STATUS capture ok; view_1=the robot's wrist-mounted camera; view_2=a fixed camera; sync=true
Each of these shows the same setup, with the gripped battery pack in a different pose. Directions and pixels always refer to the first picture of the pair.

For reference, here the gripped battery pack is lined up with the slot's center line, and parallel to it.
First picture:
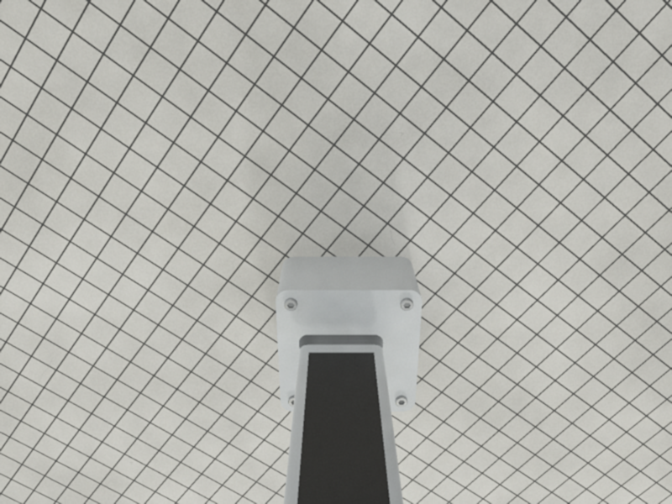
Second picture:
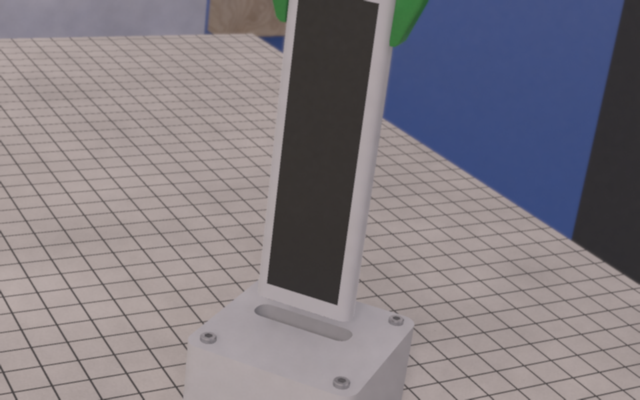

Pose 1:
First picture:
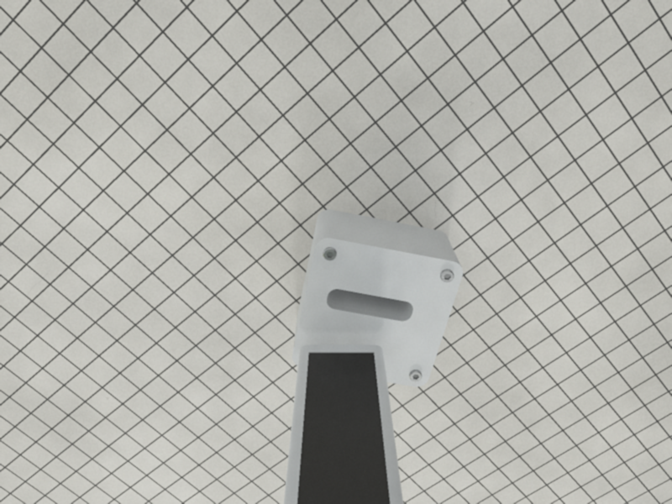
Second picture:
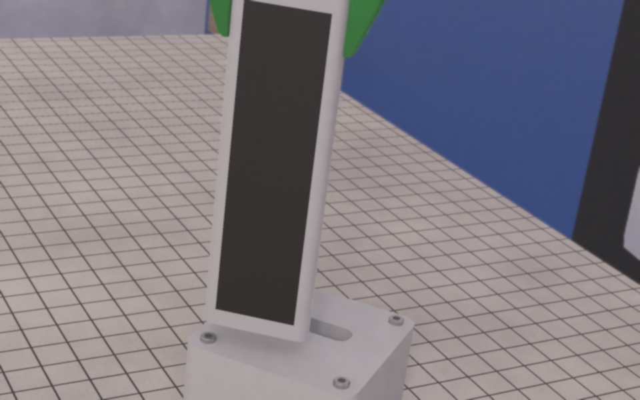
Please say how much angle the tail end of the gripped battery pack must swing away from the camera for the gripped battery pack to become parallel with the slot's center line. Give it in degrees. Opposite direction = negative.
0
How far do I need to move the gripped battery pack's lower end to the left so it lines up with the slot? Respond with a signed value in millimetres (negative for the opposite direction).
-11.4
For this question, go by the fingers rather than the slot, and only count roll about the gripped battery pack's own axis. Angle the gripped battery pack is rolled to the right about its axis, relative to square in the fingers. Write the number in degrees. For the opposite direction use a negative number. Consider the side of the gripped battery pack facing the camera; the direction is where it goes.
0
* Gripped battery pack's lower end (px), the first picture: [341, 353]
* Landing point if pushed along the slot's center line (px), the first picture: [341, 345]
